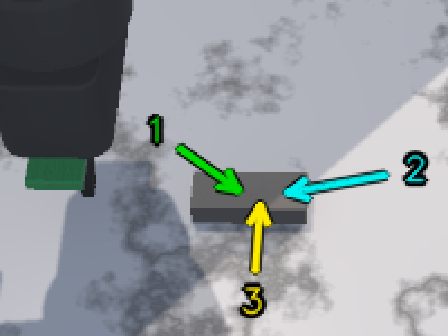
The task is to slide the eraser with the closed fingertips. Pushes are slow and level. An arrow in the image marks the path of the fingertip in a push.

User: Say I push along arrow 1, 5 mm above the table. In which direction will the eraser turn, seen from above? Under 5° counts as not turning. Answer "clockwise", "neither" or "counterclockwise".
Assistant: counterclockwise
